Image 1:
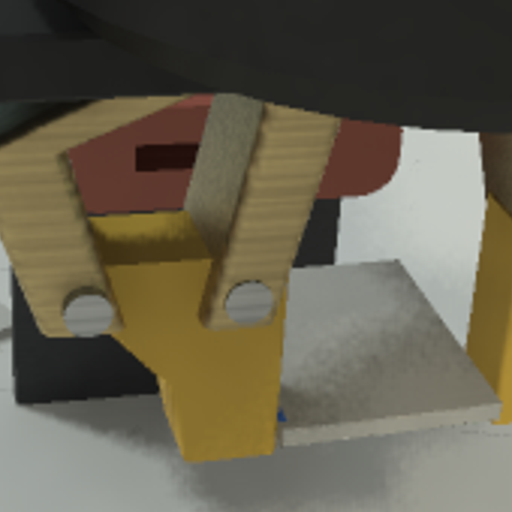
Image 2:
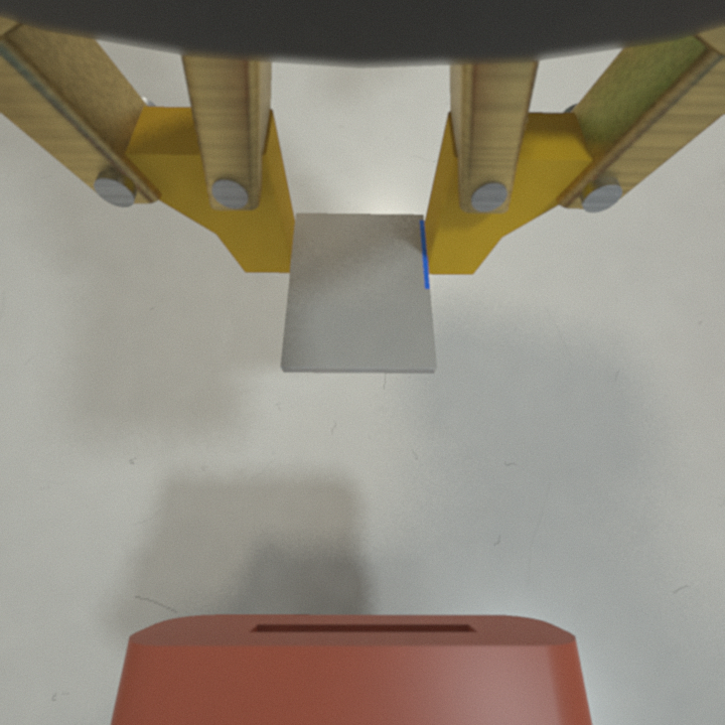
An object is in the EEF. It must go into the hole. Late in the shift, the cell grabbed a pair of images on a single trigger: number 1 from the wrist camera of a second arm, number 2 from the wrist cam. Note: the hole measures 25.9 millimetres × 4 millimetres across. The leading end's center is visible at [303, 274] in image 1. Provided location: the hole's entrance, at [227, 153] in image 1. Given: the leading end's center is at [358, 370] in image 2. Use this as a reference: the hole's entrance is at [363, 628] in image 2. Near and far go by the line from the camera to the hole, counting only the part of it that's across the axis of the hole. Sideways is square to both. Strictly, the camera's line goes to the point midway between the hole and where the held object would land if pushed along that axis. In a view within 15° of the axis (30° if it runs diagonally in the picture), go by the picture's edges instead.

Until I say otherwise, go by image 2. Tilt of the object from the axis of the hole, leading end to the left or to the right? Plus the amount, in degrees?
0 degrees
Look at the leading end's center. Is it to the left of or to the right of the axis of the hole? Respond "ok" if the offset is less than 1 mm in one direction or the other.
ok
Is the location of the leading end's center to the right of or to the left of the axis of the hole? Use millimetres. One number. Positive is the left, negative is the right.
0.8
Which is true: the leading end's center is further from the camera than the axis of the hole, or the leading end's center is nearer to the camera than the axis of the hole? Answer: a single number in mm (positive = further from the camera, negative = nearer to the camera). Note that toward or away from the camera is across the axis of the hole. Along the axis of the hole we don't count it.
0.4
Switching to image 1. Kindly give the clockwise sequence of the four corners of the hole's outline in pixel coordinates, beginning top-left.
[136, 145], [318, 136], [316, 161], [135, 172]
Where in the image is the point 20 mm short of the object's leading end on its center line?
[357, 363]
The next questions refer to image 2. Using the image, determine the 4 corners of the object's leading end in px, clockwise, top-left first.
[280, 367], [437, 368], [434, 374], [282, 373]
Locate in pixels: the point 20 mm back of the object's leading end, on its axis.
[359, 267]
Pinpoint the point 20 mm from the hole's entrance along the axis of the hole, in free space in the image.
[363, 456]
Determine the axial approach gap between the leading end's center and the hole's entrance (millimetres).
33.1 mm
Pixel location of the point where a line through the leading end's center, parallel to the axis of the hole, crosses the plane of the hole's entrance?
[356, 627]
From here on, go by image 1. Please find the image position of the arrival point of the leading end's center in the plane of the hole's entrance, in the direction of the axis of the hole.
[233, 156]
